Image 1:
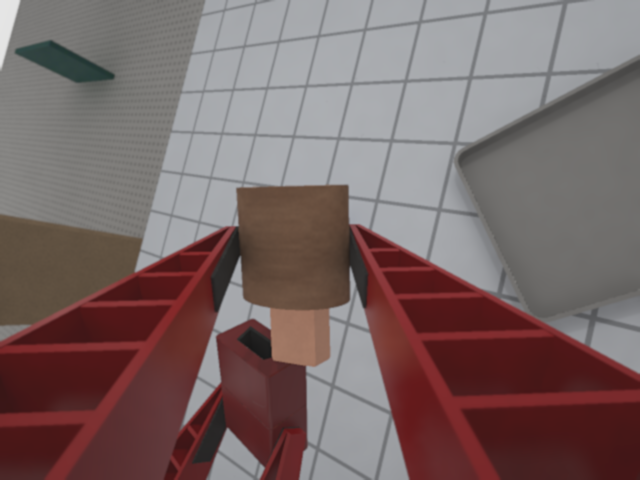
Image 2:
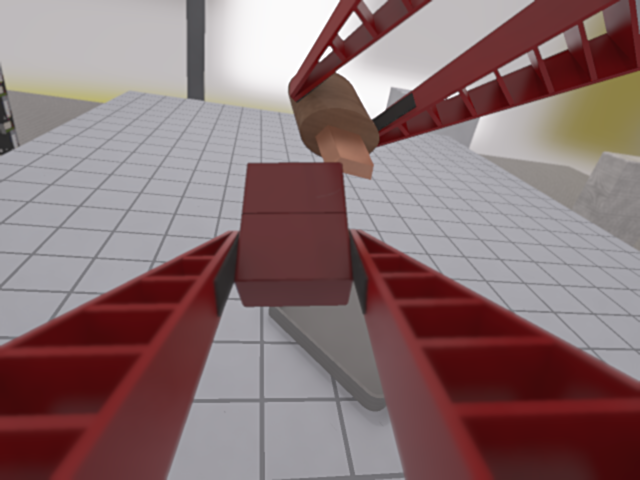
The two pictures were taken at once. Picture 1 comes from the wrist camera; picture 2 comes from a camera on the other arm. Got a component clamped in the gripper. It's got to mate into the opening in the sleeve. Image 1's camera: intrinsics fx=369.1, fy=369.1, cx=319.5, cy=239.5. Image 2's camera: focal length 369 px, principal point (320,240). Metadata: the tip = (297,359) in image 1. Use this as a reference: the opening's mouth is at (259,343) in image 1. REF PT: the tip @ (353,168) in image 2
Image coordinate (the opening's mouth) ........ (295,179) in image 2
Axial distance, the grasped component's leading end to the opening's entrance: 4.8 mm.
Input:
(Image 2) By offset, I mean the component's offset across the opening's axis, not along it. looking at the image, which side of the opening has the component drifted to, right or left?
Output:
right

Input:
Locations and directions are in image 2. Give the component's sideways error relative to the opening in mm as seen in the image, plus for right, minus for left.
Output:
+19.3 mm
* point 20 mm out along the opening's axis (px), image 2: (295,138)
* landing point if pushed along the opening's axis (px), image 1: (298,372)

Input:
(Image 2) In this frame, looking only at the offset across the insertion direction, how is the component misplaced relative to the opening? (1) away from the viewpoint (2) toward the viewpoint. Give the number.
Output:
1

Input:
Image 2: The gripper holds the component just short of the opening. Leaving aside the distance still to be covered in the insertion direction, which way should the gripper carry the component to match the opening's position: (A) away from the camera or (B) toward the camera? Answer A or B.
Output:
B

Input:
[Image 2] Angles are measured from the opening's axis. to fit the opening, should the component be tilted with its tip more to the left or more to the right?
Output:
left

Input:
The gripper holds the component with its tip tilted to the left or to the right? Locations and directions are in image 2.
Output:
The tip is tilted to the right.
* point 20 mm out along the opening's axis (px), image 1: (255,290)
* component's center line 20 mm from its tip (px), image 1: (295,293)

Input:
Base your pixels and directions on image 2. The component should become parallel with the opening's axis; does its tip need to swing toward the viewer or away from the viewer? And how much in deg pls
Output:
6° away

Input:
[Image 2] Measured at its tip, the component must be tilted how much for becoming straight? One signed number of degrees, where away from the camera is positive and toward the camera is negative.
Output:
+6°
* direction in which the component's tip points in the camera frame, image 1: [0.03, 0.99, 0.16]

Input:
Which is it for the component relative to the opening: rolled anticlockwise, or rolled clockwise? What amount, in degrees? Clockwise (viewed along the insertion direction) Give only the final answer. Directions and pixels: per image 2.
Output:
24° anticlockwise

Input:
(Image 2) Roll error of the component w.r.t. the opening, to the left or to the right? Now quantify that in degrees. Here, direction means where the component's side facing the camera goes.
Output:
24° right
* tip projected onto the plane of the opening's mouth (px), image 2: (355,179)

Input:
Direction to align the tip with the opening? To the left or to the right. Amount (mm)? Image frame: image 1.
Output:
11.6 mm left

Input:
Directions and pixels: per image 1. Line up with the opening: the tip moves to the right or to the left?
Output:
left
